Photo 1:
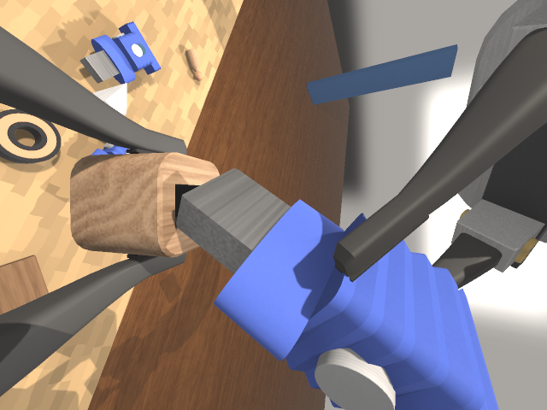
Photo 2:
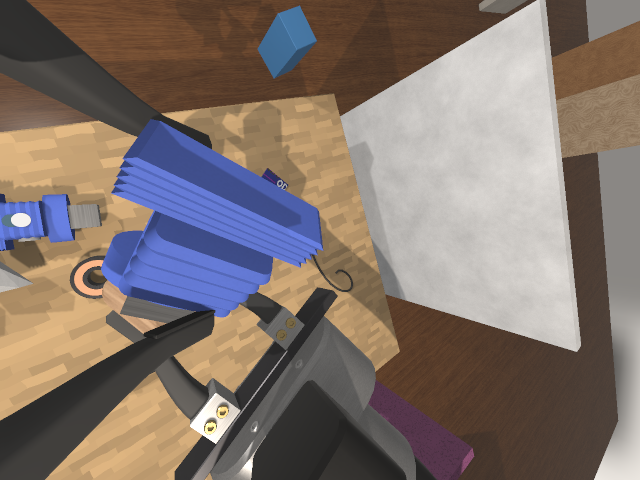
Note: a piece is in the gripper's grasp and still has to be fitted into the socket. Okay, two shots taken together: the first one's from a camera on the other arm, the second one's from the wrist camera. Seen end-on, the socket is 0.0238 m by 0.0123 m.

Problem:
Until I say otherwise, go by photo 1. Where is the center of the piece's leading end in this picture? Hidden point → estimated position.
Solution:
(207, 193)

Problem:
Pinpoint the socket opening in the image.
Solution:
(197, 203)

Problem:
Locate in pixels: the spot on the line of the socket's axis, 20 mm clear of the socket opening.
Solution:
(255, 205)

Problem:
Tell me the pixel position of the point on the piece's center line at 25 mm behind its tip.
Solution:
(272, 243)

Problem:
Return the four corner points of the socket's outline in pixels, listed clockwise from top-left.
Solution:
(175, 183), (213, 186), (213, 218), (175, 227)

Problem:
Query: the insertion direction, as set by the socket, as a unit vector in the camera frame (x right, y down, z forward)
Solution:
[-0.97, -0.02, 0.22]

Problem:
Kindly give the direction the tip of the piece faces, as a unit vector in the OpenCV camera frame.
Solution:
[-0.80, -0.57, 0.18]

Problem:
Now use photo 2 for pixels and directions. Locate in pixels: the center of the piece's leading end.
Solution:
(155, 307)

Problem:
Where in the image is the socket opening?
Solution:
(156, 293)

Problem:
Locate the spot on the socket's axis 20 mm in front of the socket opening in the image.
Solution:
(145, 295)

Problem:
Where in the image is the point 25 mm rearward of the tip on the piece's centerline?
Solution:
(175, 282)

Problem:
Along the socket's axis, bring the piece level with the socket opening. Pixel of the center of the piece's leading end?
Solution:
(158, 306)

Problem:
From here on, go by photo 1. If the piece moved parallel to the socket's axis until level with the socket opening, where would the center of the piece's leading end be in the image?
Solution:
(189, 193)

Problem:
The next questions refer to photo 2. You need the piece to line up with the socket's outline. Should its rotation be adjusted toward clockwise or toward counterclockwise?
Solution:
It should be adjusted toward clockwise.

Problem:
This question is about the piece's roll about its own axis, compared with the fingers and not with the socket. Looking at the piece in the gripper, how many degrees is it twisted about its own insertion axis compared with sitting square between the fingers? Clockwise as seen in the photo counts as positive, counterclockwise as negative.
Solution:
28.6°

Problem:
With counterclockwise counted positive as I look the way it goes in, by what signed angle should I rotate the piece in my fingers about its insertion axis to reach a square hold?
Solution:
28.6°

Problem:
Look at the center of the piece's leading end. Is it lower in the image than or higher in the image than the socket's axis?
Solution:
lower

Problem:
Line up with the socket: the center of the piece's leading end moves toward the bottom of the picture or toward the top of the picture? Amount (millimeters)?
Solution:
5.7 mm up

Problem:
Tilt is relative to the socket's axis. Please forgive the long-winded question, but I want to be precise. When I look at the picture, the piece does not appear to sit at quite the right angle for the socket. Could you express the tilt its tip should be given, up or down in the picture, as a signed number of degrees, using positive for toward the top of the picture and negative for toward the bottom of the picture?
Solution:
+24.8°

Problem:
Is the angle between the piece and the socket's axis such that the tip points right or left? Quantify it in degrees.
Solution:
21.8 deg left

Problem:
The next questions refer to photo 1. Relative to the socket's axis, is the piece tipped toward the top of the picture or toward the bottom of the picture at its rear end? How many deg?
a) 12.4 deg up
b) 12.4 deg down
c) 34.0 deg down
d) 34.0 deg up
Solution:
c

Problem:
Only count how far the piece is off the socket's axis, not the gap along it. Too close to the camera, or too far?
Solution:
Too close.

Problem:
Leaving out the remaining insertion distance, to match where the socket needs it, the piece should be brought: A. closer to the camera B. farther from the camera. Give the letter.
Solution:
B
